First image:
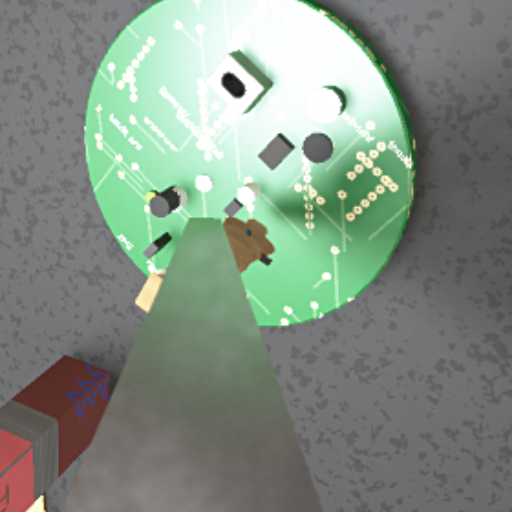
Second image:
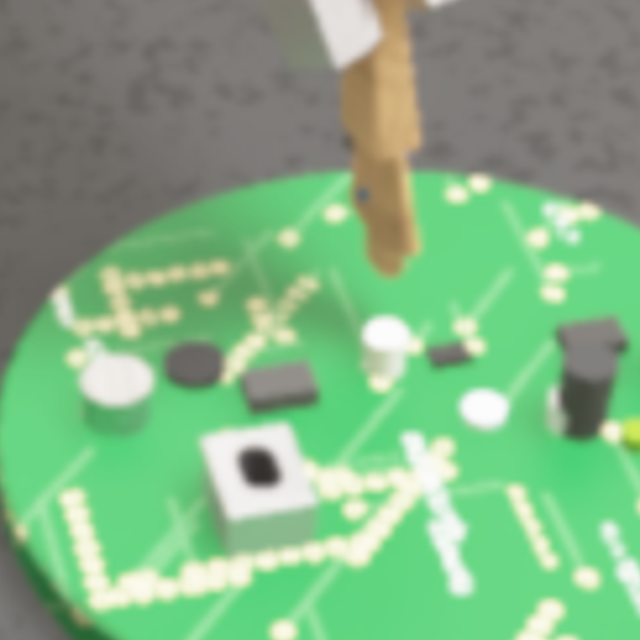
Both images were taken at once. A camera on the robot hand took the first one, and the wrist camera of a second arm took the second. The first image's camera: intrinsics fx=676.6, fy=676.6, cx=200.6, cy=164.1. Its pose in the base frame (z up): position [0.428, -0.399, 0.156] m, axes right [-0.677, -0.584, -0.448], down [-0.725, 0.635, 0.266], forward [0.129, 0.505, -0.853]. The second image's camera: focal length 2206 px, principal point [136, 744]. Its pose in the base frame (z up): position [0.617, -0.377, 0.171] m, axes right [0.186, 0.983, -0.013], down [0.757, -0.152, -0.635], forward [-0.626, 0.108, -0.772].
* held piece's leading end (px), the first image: [257, 227]
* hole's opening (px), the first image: [233, 85]
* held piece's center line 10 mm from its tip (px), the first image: [244, 240]
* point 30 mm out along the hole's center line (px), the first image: [170, 111]
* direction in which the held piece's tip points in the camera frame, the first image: [0.37, -0.21, 0.90]
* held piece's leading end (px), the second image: [385, 263]
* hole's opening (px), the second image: [258, 467]
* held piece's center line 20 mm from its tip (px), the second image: [379, 110]
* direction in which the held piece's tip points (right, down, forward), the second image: [0.12, 0.63, 0.77]
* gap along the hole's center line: 1 mm
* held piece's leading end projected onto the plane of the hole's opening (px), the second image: [384, 273]
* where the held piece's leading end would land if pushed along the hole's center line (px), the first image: [259, 225]
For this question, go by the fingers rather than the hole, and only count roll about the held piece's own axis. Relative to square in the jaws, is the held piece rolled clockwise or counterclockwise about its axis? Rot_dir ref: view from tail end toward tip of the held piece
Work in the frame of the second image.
clockwise
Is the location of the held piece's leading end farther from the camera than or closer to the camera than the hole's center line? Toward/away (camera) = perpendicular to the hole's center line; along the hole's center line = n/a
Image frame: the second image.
farther
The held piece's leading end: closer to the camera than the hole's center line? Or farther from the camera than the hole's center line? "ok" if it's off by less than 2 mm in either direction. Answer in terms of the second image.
farther
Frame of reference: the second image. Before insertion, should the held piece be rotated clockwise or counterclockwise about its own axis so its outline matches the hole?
clockwise
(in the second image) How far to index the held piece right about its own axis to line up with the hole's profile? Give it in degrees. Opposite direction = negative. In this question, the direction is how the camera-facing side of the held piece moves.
-12
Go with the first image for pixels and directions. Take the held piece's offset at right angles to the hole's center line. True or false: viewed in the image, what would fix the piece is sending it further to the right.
False
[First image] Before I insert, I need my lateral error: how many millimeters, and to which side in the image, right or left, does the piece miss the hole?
7 mm, right
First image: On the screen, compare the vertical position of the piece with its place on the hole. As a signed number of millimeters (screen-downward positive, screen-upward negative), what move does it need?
-34 mm
